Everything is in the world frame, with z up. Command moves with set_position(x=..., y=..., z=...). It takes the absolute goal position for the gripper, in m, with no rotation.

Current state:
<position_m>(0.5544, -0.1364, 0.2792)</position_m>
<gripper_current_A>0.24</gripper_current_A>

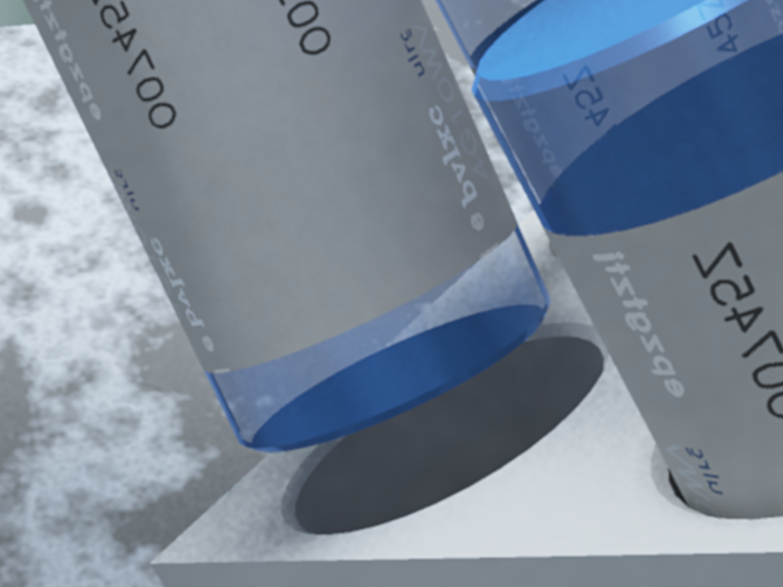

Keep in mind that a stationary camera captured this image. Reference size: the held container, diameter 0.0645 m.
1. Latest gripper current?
0.24 A
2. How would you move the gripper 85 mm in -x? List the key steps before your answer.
Now at (0.5544, -0.1364, 0.2792)
Move by (-0.0850, 0.0000, 0.0000)
x: 0.5544 - 0.0850 = 0.4694
y: -0.1364 + 0.0000 = -0.1364
z: 0.2792 + 0.0000 = 0.2792
Answer: set_position(x=0.4694, y=-0.1364, z=0.2792)
